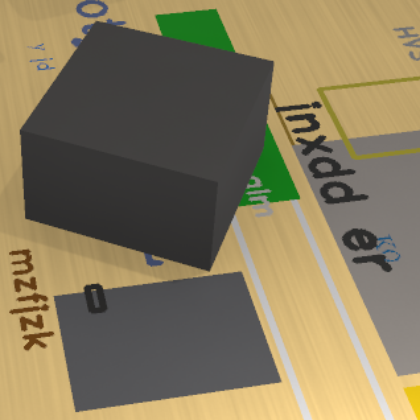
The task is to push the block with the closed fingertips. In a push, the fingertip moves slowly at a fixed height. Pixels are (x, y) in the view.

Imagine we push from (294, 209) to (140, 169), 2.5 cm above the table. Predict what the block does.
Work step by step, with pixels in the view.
In the view, it goes mostly left.
The center of mass is at (150, 139). Projected to the push's height, it's at (150, 125).
The push's line passes below the center of mass.
Pushing left, below the center of mass, turns it clockwise.
Answer: It slides, and turns clockwise by about 35° (seen from above).
